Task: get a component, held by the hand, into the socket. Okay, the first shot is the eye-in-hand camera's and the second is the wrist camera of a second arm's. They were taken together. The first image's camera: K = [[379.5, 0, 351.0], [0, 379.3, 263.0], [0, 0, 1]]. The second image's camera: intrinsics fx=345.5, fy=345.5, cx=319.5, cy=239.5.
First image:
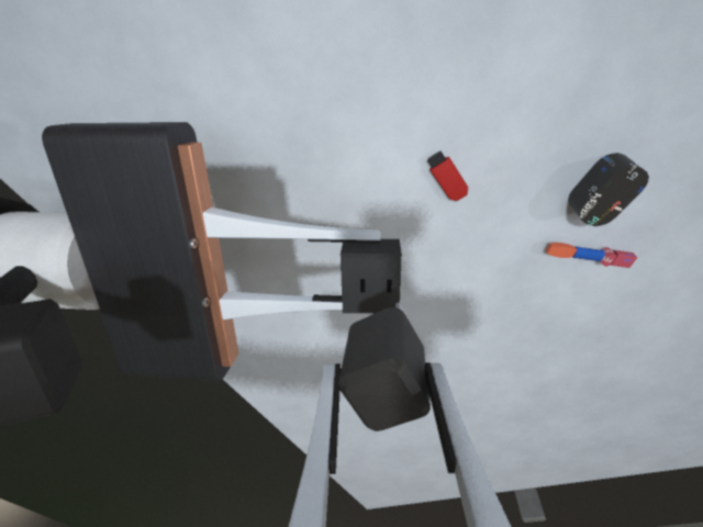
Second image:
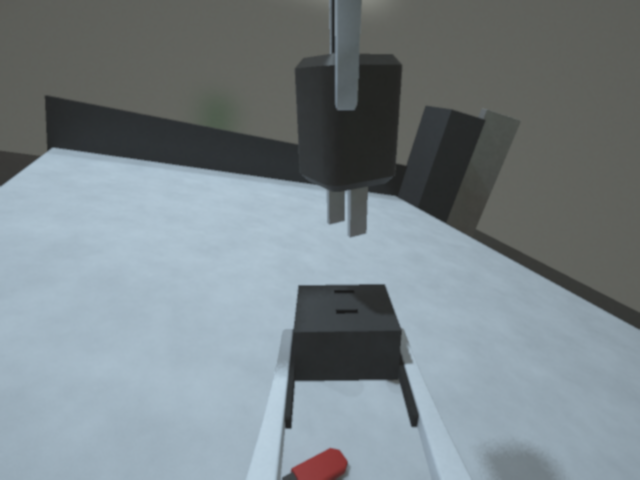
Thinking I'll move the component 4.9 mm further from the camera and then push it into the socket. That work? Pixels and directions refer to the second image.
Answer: No. That move goes the wrong way. Tilt the component's tail end 2.9° further from the camera, pivoting on its tip. Turn it 28.7° clockwise, as seen from its tail end. Shift the component 4.9 mm nearer to the camera. Then push it straight in.
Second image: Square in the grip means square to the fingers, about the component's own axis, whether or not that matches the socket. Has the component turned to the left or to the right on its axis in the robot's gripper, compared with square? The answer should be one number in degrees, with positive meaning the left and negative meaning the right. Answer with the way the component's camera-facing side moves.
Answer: -28.6
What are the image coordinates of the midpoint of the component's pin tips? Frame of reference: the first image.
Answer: (387,314)
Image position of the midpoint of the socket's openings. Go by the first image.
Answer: (375,286)
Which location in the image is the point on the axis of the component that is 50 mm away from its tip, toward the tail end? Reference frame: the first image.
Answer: (384,401)
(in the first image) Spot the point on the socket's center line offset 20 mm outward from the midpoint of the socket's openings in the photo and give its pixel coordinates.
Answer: (375,307)
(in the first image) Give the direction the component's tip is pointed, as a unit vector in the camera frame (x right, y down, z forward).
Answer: [0.11, -0.41, 0.91]
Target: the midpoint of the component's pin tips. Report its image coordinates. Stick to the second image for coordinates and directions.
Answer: (346,229)
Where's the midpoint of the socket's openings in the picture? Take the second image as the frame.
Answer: (345,301)
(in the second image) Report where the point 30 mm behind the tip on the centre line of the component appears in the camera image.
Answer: (346,135)
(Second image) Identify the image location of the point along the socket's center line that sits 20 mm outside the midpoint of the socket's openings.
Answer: (346,247)
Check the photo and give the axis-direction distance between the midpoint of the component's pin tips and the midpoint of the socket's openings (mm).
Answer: 24.6 mm
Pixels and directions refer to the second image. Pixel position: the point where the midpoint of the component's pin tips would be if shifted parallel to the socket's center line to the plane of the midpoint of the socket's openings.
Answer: (345,293)
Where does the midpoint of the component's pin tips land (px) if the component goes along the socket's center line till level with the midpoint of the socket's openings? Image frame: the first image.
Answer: (386,286)
